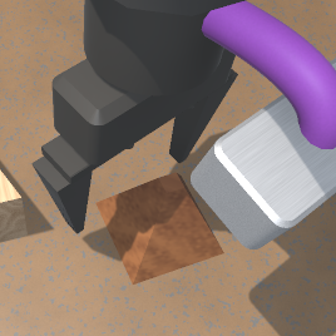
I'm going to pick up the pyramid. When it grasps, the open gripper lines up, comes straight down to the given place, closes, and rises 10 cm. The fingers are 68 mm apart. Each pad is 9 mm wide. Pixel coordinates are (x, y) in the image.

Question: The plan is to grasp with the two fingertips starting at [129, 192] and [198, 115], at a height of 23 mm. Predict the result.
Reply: A finger hits the pyramid on the way in.
